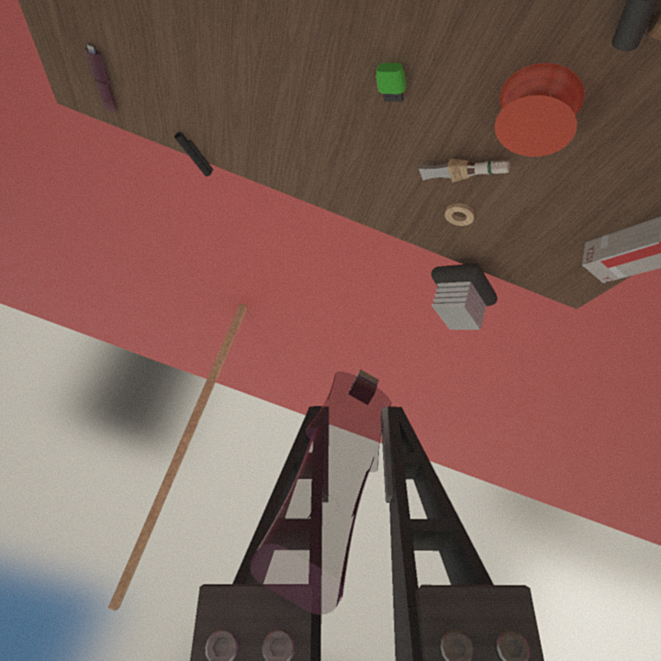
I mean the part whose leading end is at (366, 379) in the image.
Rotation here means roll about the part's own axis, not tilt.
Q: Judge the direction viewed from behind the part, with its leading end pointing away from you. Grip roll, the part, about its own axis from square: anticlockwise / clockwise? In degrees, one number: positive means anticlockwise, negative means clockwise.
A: -27

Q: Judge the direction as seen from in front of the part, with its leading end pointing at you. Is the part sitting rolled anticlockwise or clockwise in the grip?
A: anticlockwise

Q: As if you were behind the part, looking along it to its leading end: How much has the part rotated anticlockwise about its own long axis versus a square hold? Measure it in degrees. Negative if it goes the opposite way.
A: -27
